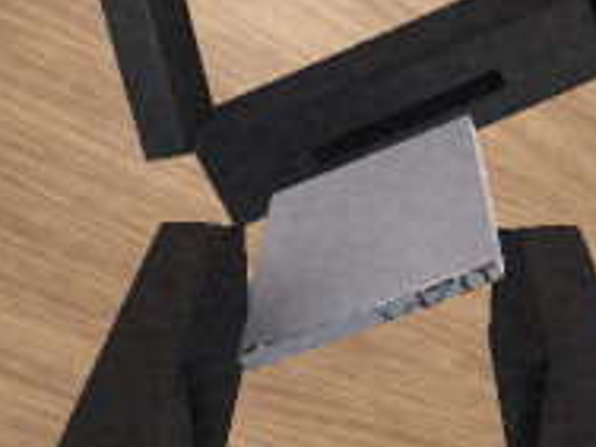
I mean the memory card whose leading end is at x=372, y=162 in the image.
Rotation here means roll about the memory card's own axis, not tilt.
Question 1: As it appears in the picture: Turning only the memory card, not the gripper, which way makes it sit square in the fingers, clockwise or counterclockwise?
Clockwise
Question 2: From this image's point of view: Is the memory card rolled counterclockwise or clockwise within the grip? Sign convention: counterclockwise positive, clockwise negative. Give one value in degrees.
24.8
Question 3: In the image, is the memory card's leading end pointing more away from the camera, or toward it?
Away
